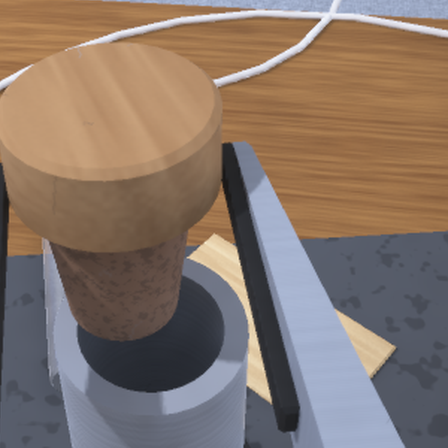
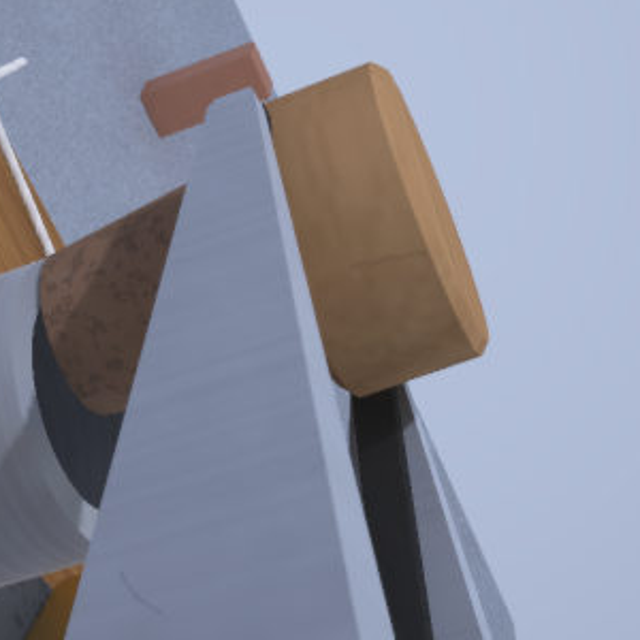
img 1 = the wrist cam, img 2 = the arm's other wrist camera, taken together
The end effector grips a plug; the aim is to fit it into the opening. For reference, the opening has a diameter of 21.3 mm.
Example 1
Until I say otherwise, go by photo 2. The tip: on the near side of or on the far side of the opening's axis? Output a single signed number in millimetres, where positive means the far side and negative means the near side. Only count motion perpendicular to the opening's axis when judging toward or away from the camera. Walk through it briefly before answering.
Photo 2: tip at [81, 333], opening at [89, 400]
Photo 1: tip at [123, 296], opening at [150, 326]
Let g be the gap along the axis, d the offset away from photo 2's camera, and s the offset downward in photo 2
s ≈ -6.2 mm
In photo 2 it looks 1.0 mm out along the axis: 0.91 g + 0.41 d + 0.01 s = 1.0
In photo 1 it looks -3.7 mm across the axis (right is positive): 0.66 d + 0.75 s = -3.7
Solving: g = 0.5 mm, d = 1.4 mm
Answer: 1.4
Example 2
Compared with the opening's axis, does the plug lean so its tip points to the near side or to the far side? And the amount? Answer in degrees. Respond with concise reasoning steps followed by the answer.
If it were straight, the plug would be seen about 66° from end-on
It's seen about 69° from end-on
Its back end leans 69 - 66 = 3° to the far side, so its tip points to the near side
Answer: near side, 3°
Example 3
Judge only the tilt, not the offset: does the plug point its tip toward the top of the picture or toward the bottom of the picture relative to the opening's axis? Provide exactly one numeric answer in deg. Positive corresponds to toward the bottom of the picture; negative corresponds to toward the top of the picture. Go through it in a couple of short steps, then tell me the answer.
Tip at [81, 333]
30 mm back along its center line: [373, 226]
If it were straight, that would be at [374, 235]
The difference has a component of 9.2 px toward the top of the picture
At about 10.98 px/mm, that's 9.2 / 10.98 = 0.8 mm
Its back end leans asin(0.8 / 30) = 2° that way, so its tip points toward the bottom of the picture
Answer: 2
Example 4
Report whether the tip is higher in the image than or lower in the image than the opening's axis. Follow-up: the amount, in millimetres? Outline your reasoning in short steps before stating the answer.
Tip at [81, 333], opening at [89, 400]
Gap along the axis ≈ 0.5 mm
Pushed straight in, it lands at [76, 334]
Its miss has a component of 66.2 px toward the top of the picture
Scale that way ≈ 10.59 px/mm
Offset = 66.2 / 10.59 = 6.3 mm
Answer: higher, 6.3 mm
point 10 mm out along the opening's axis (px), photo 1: [147, 281]
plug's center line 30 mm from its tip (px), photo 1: [110, 138]
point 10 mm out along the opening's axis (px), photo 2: [185, 369]
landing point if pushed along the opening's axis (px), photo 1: [123, 298]
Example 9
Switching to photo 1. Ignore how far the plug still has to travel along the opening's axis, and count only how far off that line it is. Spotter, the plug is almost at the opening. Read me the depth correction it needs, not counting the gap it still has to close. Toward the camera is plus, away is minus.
+5.3 mm
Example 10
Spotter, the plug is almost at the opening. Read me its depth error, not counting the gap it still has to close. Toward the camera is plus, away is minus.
-5.3 mm
